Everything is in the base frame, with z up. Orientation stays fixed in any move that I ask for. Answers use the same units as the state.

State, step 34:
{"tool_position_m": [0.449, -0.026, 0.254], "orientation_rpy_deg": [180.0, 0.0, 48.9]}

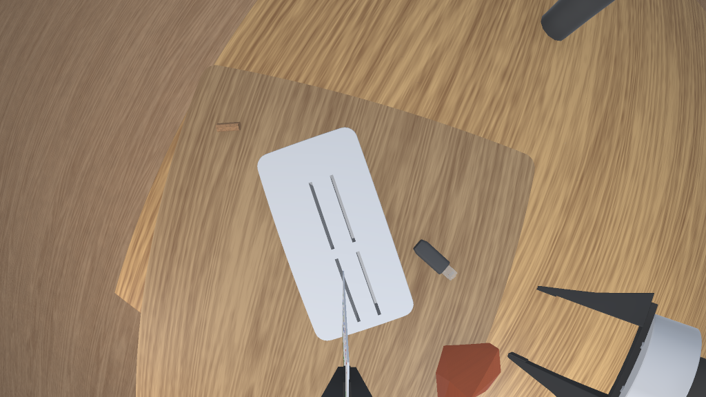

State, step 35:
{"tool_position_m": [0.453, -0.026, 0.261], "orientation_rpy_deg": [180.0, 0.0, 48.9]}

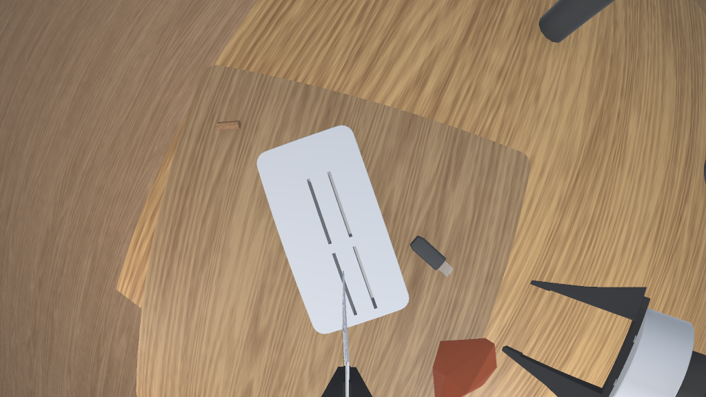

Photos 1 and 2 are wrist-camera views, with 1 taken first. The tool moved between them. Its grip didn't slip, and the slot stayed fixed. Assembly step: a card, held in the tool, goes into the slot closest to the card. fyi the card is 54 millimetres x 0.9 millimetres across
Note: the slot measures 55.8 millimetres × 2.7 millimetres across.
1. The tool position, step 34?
[0.449, -0.026, 0.254]
